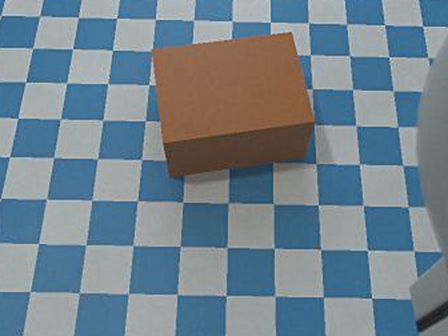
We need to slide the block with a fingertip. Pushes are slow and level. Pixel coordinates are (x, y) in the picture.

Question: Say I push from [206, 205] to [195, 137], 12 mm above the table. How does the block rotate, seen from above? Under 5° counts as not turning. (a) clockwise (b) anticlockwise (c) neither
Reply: a
